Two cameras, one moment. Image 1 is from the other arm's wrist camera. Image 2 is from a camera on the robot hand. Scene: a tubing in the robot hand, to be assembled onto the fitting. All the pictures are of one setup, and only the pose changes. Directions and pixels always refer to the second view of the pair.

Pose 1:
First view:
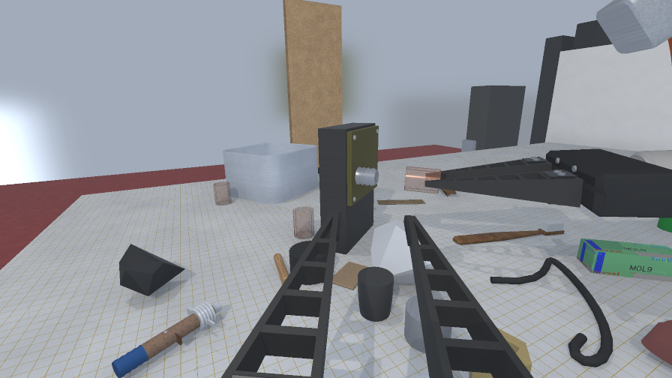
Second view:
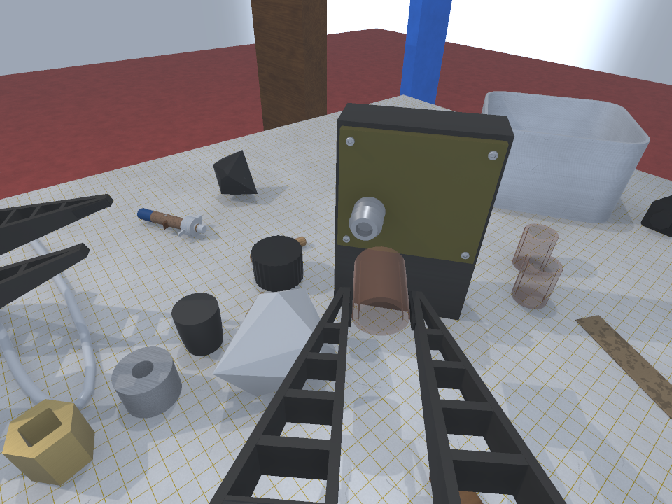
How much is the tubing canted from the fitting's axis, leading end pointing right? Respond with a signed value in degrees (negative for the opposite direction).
-8.5
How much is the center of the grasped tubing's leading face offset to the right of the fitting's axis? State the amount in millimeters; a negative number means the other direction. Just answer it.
+11.4
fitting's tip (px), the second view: (364, 229)
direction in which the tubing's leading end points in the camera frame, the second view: [0.07, -0.64, 0.76]

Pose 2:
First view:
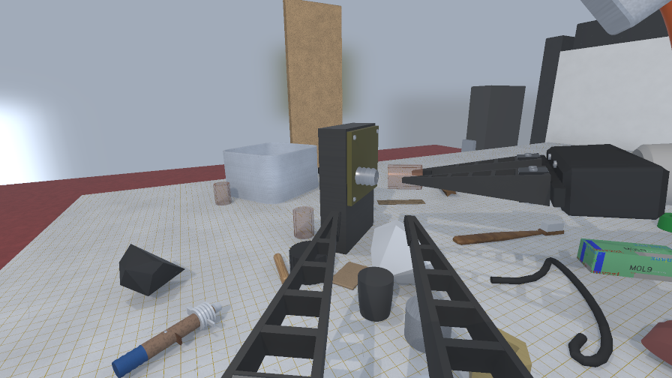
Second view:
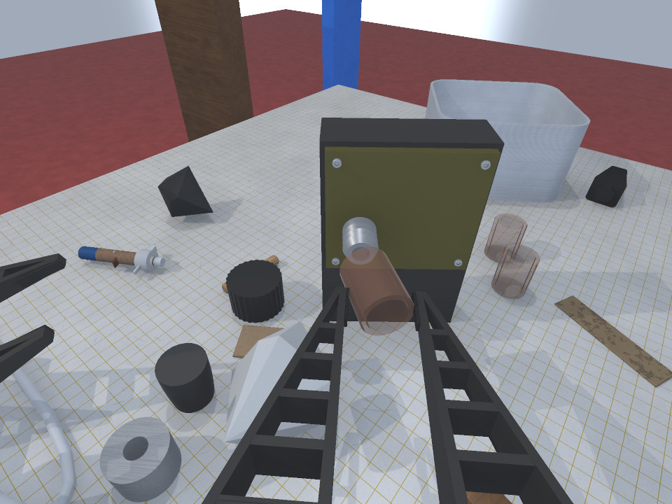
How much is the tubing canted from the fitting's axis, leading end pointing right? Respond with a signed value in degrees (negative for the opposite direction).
-15.2
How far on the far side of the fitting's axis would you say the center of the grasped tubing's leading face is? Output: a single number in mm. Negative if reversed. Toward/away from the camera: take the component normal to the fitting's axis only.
-1.3
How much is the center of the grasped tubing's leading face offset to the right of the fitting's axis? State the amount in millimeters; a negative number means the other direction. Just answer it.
+1.0
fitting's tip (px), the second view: (360, 254)
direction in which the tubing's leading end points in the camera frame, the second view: [-0.26, -0.61, 0.75]

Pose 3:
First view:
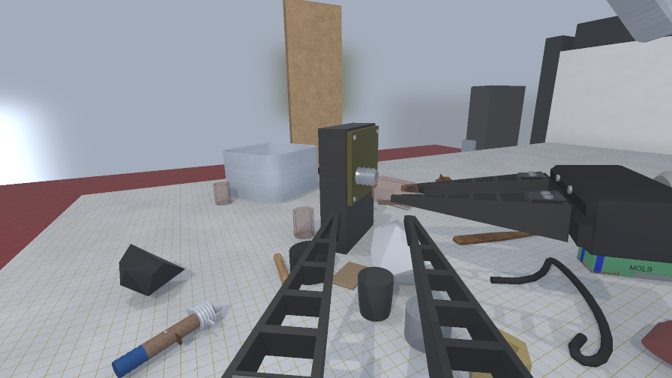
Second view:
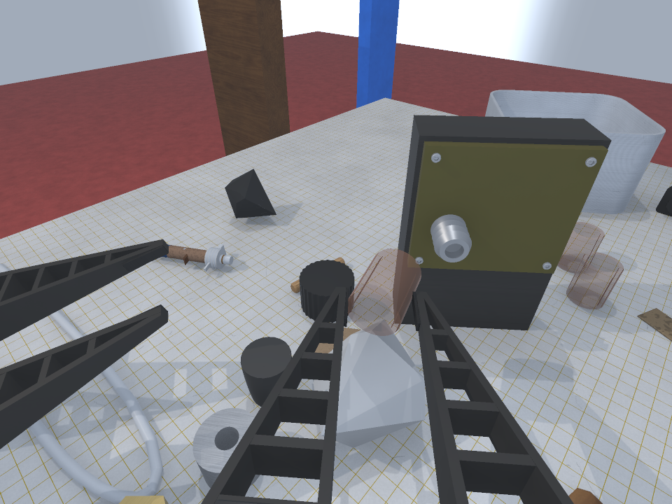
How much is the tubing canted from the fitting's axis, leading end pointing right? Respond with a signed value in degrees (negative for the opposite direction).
+20.1
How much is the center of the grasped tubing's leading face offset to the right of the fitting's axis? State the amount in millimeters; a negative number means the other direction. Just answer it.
-27.3
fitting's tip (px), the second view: (454, 251)
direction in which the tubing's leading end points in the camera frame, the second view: [0.42, -0.55, 0.72]

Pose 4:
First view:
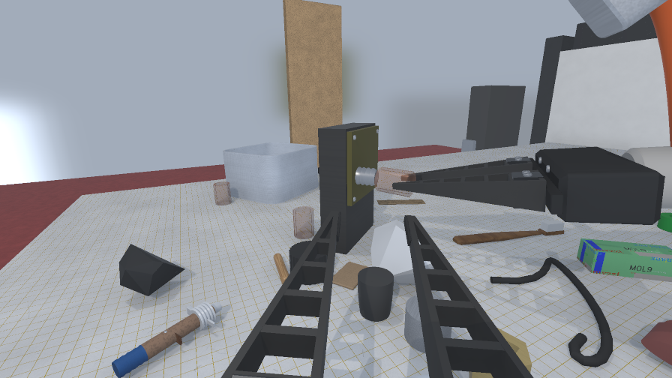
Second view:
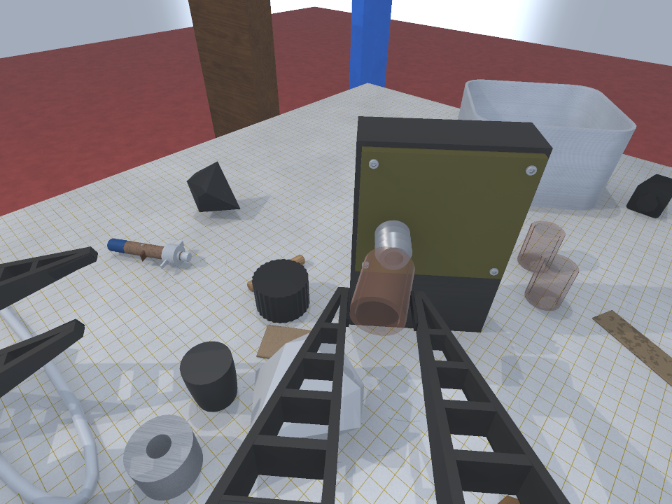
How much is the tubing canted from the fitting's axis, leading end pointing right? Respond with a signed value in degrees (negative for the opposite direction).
+11.0
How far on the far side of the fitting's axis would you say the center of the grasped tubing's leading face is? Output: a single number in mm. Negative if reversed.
+0.4
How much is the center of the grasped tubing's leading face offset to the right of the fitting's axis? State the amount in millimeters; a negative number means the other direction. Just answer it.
-2.4
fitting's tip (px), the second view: (393, 258)
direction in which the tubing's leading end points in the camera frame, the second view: [0.26, -0.63, 0.73]
